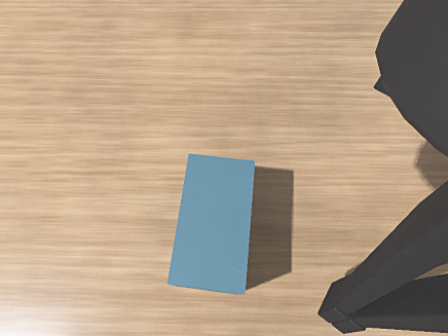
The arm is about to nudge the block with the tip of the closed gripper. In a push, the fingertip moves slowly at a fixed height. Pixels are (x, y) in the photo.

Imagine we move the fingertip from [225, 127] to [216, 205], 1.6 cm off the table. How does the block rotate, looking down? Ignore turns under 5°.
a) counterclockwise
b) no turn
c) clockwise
b
